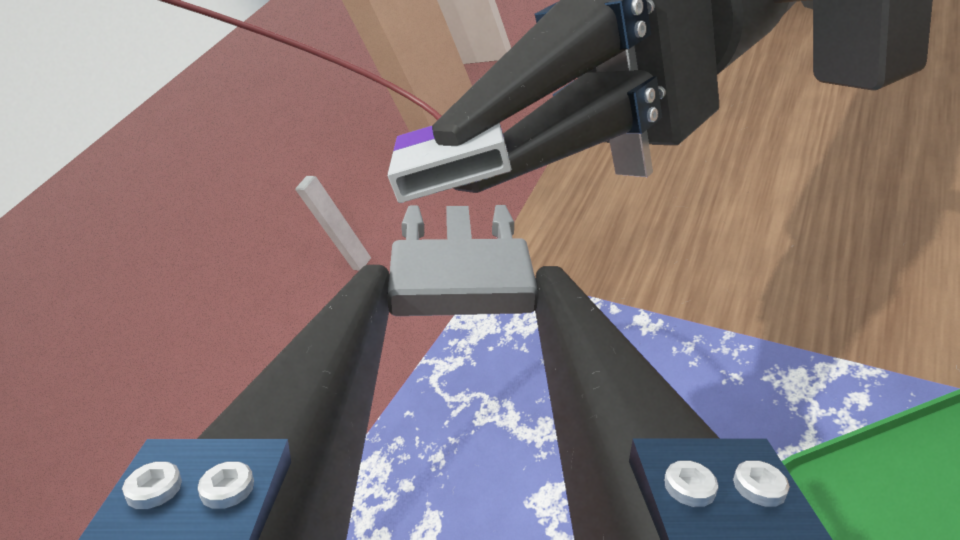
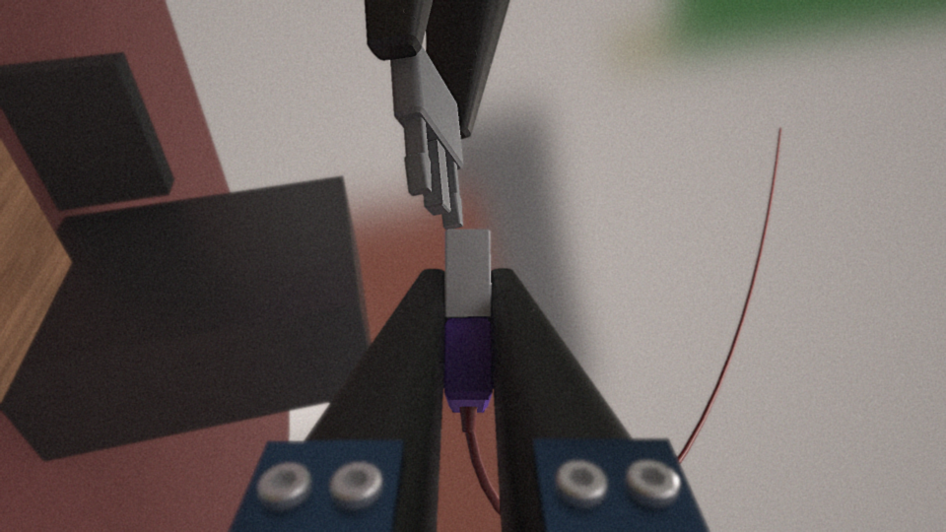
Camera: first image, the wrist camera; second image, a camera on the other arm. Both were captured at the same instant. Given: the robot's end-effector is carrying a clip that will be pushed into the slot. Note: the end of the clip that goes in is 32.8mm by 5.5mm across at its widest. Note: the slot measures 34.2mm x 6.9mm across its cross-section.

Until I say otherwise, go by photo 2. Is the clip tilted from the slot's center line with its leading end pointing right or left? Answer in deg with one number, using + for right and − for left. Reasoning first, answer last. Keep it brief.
Leading end at (437, 210)
30 mm back along its center line: (429, 116)
If it were straight, that would be at (438, 115)
The difference has a component of 9.6 px left
At about 3.46 px/mm, that's 9.6 / 3.46 = 2.8 mm
Its back end leans asin(2.8 / 30) = 5° that way, so its leading end points right
So: 5
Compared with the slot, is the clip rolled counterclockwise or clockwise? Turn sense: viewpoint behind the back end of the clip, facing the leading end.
Clockwise
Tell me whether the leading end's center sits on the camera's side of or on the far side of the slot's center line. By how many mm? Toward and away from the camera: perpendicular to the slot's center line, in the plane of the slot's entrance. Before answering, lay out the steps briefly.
Photo 2: leading end at (437, 210), slot at (467, 255)
Photo 1: leading end at (457, 213), slot at (449, 173)
Let g be the gap along the axis, d the offset away from photo 2's camera, and s the offset to the right in photo 2
s ≈ -8.1 mm
In photo 2 it looks 12.2 mm out along the axis: 0.94 g - 0.33 d - 0.01 s = 12.2
In photo 1 it looks 2.4 mm across the axis (right is positive): -0.94 d - 0.33 s = 2.4
Solving: g = 13.0 mm, d = 0.3 mm
So: Far side, 0.3 mm
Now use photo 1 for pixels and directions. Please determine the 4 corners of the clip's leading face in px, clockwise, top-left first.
(407, 205), (506, 204), (505, 220), (408, 221)
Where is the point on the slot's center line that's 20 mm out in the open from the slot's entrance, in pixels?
(449, 198)
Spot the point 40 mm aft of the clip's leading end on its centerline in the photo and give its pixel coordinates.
(462, 294)
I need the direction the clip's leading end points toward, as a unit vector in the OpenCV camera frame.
[-0.07, -0.58, 0.81]
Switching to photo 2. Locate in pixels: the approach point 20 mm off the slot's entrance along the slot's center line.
(467, 187)
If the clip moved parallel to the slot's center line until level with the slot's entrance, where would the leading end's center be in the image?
(437, 255)
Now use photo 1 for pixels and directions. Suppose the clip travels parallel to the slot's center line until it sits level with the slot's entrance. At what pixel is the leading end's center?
(456, 195)
